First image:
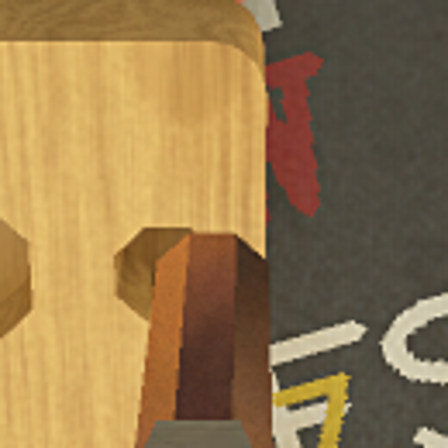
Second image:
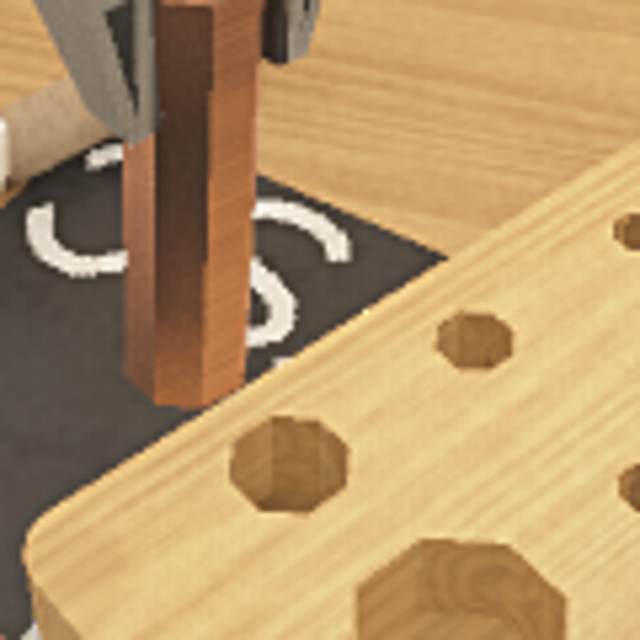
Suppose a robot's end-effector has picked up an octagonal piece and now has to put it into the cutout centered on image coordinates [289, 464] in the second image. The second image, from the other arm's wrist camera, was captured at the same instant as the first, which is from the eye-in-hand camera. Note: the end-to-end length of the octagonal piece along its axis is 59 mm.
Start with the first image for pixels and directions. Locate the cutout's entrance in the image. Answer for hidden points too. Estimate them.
[168, 275]
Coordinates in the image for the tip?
[213, 281]
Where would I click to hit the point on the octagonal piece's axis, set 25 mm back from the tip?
[207, 401]
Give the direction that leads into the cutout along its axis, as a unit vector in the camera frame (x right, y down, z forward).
[-0.03, -0.40, 0.92]
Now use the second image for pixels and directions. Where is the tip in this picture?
[186, 363]
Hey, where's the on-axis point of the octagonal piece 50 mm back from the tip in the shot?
[194, 33]
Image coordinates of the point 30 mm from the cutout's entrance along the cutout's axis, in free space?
[284, 308]
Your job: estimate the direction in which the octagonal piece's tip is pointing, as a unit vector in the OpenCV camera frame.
[-0.10, 0.75, 0.65]
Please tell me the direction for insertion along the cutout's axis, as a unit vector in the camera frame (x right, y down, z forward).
[-0.03, 0.72, 0.69]
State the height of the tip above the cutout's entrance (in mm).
21 mm
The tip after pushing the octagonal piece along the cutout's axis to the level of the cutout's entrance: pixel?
[196, 472]
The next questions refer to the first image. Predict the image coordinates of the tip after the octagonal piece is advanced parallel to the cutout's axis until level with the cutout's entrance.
[215, 212]
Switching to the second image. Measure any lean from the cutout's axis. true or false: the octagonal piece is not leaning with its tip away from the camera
true
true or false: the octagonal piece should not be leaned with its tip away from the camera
false
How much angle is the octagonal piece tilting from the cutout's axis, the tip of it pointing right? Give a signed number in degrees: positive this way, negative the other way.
-4
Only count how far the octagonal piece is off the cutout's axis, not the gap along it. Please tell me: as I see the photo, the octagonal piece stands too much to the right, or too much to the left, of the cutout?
Too much to the left
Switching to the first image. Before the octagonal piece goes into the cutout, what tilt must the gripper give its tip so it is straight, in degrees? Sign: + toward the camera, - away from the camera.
-5°
